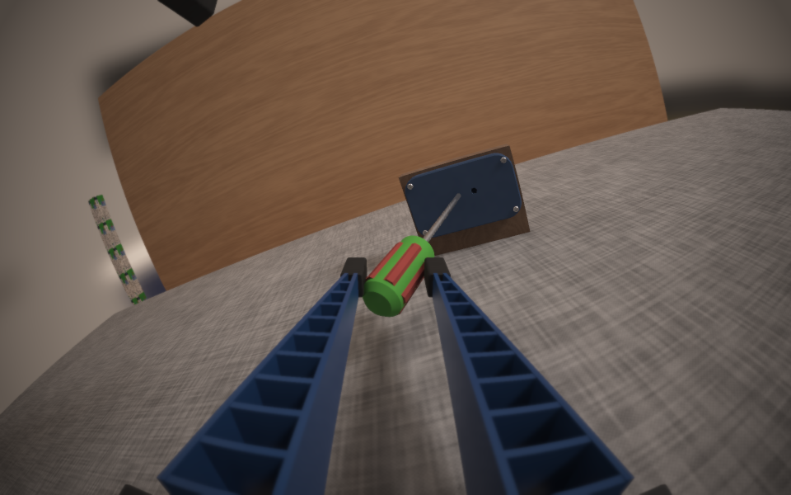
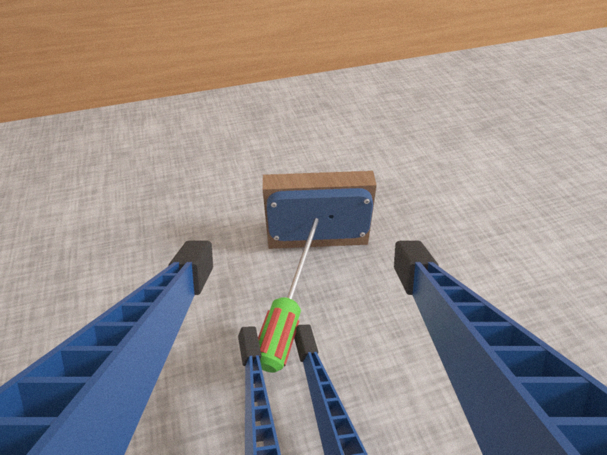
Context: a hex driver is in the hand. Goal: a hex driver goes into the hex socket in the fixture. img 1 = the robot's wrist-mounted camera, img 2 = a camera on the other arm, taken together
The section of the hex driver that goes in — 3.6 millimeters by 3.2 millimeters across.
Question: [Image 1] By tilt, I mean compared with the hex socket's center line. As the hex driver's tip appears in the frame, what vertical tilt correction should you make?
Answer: Tip tilted down

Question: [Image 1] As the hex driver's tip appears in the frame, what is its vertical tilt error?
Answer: Tip tilted up

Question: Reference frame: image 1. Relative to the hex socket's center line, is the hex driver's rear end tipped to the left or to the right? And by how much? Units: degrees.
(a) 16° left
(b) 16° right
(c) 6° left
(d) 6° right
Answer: a

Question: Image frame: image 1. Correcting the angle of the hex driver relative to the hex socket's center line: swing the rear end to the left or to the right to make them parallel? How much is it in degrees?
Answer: right, 16°

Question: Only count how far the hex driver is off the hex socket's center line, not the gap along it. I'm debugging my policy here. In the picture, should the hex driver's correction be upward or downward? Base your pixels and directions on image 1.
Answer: Upward

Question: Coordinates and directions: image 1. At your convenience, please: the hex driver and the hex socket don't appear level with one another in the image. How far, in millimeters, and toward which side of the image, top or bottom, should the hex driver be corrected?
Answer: Toward the top, 3 mm

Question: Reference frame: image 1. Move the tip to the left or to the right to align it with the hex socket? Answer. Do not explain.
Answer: right

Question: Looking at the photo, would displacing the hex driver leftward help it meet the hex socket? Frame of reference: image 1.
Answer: No

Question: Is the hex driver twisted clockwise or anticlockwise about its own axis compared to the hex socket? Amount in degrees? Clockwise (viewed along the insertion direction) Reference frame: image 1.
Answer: Can't tell exactly from this view: probably between 29° clockwise and 16° anticlockwise. I'd look again from closer, or from another side.
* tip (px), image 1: (458, 195)
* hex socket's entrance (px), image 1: (474, 190)
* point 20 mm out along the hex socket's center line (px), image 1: (475, 197)
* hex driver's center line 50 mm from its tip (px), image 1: (433, 229)
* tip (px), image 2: (316, 219)
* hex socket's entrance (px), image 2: (330, 217)
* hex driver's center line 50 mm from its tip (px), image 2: (297, 275)
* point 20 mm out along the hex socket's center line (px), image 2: (333, 236)
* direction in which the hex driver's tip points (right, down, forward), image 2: [0.27, -0.76, 0.59]
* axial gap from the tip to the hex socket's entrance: 2 mm
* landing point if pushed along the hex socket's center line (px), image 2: (316, 217)
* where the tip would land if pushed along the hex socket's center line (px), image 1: (458, 194)
